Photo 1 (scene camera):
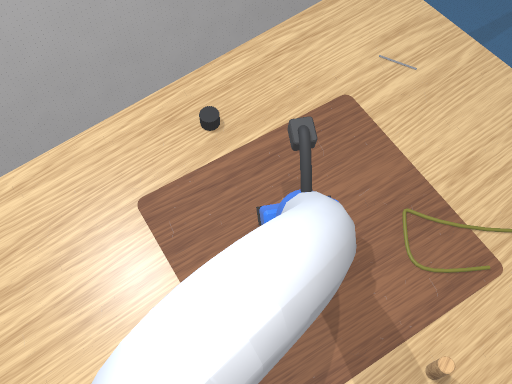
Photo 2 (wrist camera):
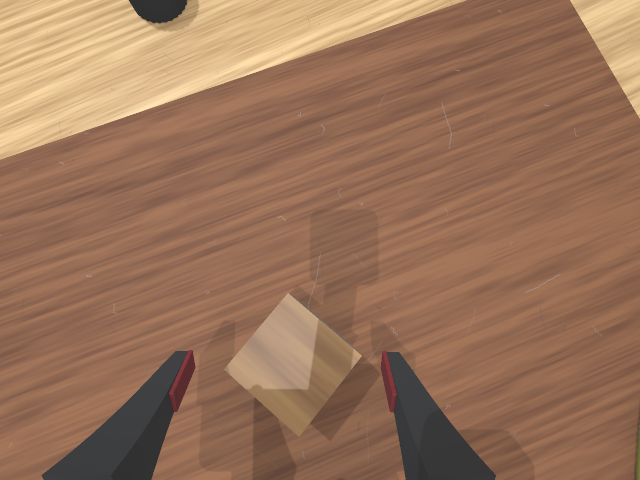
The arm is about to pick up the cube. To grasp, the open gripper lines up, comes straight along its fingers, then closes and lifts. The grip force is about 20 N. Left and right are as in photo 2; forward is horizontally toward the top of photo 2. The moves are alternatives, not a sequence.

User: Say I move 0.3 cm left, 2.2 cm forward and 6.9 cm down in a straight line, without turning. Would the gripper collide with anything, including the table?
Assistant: Yes.

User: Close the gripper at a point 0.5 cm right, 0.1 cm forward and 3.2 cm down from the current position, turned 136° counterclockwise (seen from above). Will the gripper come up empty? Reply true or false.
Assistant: false

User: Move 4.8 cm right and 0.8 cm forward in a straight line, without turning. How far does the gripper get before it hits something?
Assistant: All the way

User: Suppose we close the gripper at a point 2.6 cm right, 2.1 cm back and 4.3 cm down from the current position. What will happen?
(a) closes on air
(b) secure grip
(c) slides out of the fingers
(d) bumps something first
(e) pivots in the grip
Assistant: d

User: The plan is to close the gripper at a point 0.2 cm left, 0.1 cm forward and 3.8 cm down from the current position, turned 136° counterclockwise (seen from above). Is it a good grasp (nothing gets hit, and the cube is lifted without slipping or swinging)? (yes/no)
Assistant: yes

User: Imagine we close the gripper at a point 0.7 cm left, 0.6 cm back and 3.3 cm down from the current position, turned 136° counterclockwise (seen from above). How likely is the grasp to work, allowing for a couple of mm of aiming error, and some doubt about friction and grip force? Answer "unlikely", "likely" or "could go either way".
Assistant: likely

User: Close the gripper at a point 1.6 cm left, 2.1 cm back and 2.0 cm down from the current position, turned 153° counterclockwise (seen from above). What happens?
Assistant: It slips out as the fingers close.

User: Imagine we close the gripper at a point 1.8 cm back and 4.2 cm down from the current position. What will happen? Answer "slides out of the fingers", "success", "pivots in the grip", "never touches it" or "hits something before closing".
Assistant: slides out of the fingers

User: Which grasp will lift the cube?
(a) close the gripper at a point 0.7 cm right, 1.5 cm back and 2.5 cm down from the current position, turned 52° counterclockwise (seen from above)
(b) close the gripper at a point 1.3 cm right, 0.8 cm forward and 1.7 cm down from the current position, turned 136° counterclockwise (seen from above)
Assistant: (a)

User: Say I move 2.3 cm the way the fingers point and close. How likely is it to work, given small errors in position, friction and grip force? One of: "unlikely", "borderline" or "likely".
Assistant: unlikely

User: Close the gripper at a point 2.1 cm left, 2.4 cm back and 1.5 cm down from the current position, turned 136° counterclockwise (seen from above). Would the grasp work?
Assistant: No.

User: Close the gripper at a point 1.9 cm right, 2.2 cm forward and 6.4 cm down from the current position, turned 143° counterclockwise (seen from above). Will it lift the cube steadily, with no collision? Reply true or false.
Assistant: false
